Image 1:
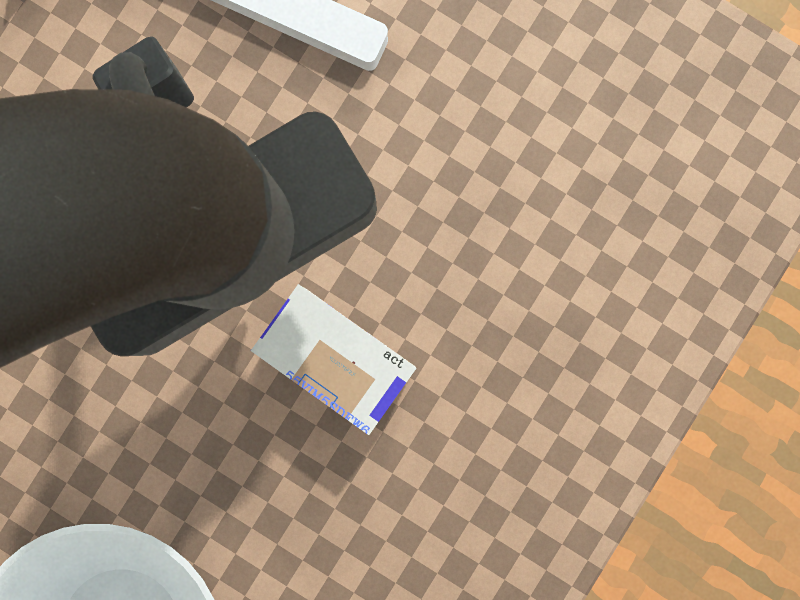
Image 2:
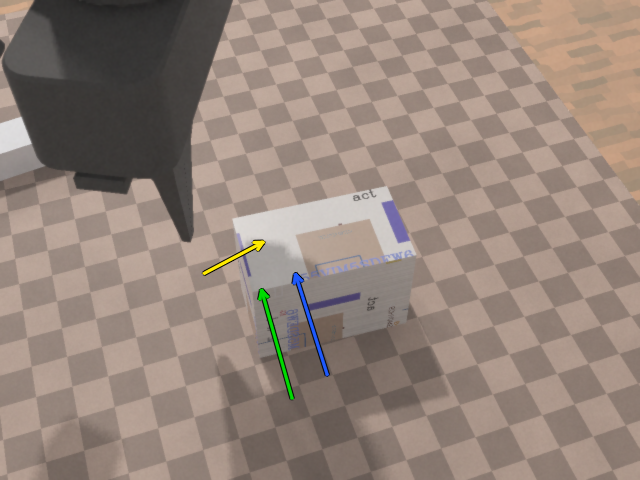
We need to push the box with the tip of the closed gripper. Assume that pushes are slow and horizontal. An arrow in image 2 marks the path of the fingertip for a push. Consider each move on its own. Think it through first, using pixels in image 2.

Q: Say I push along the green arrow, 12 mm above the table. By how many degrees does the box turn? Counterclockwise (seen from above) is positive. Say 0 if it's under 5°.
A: Center of mass: [322, 272]
Path: [292, 398] to [261, 290]
Looking along the push, its line passes 28 mm left of the center of mass.
Pushing on the left turns it clockwise.
Answer: -45

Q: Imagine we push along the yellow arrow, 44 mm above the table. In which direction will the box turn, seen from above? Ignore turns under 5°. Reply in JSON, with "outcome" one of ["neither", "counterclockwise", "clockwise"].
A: Center of mass: [322, 272]
Path: [204, 273] to [262, 242]
Looking along the push, its line passes 20 mm left of the center of mass.
Pushing on the left turns it clockwise.
Answer: {"outcome": "clockwise"}
